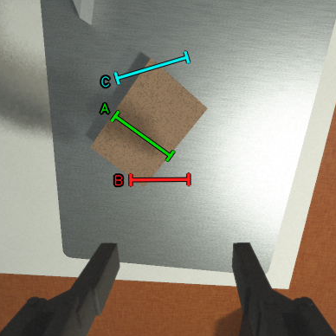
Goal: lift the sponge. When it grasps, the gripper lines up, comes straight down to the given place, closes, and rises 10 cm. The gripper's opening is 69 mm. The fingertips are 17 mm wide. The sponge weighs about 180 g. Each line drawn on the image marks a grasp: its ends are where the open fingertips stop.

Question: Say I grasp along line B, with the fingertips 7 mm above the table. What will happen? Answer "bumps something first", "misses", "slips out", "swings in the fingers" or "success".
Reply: slips out
